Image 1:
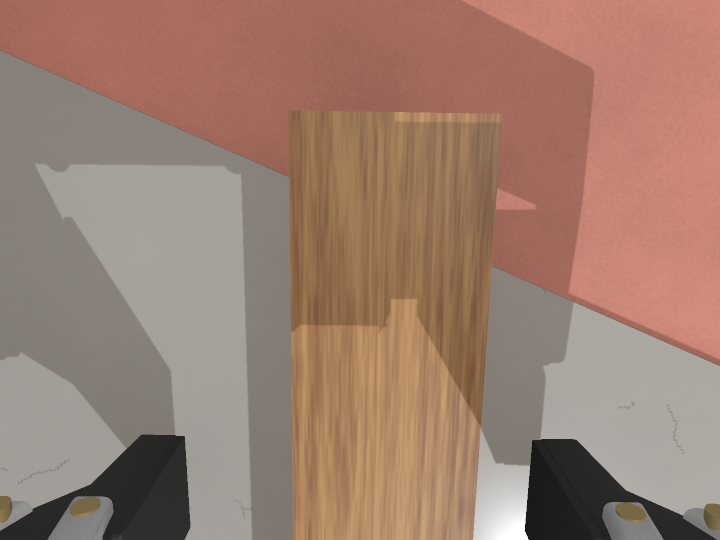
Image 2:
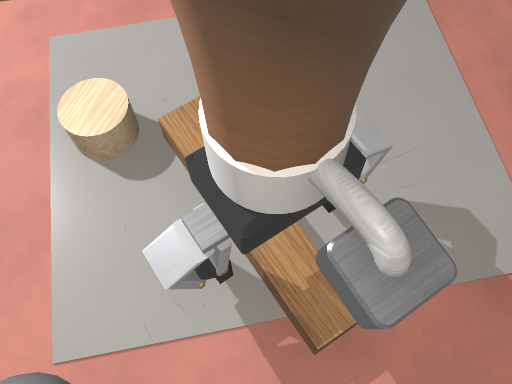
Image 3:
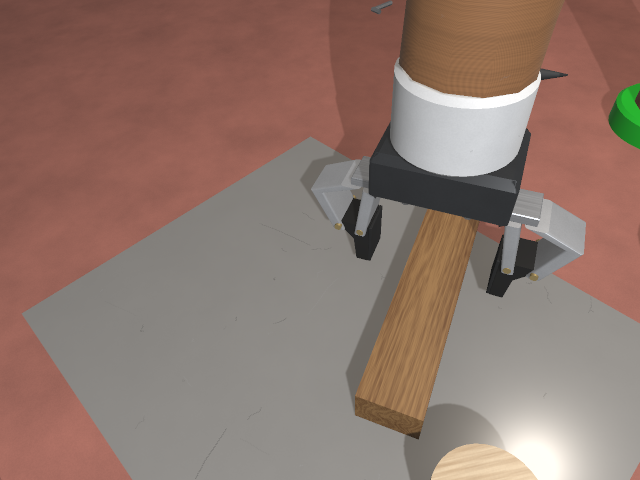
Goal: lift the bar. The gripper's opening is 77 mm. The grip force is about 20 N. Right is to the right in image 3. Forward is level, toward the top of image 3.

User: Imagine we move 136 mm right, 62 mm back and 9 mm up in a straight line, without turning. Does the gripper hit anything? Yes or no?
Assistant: Yes
